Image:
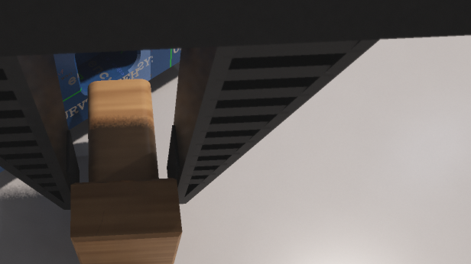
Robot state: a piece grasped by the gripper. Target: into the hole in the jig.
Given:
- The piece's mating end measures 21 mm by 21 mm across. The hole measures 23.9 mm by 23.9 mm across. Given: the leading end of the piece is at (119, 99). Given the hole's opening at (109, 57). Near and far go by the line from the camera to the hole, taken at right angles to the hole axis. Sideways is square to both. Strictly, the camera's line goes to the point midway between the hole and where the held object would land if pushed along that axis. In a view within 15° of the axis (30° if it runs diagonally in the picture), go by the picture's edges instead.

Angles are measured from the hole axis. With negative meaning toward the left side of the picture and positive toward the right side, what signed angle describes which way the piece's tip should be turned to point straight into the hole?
-32°
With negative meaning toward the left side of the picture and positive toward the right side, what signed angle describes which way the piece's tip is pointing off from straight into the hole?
+32°
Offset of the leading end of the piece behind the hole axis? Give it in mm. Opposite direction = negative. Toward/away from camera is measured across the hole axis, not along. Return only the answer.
10
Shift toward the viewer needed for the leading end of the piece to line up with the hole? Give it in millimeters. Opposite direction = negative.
10
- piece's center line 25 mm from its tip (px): (122, 162)
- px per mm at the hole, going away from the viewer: 1.9
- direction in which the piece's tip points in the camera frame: [-0.05, -0.89, 0.46]
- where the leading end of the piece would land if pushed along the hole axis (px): (106, 86)
